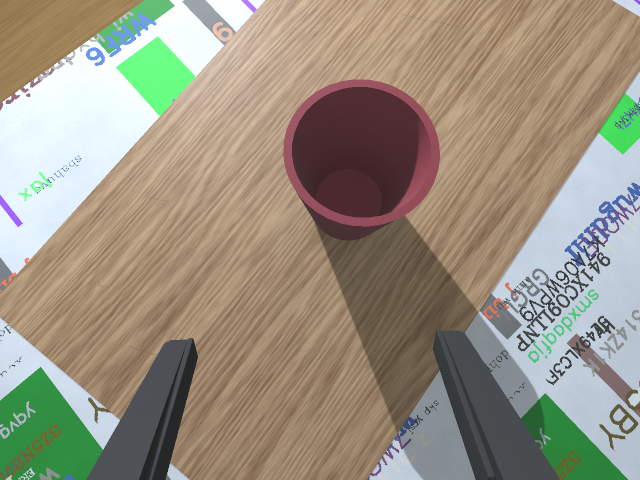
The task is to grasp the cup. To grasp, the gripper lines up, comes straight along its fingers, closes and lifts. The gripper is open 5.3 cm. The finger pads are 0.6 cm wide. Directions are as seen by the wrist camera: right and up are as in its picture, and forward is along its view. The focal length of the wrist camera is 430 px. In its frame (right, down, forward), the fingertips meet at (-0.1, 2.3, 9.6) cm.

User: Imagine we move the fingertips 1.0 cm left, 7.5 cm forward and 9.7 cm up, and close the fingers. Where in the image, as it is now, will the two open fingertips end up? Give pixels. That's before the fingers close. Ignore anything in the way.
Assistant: (224, 53) and (358, 50)

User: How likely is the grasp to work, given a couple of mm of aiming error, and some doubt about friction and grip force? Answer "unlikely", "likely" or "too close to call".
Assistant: unlikely

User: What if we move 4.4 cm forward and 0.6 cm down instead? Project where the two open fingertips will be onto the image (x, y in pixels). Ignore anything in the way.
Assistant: (235, 333) and (398, 327)
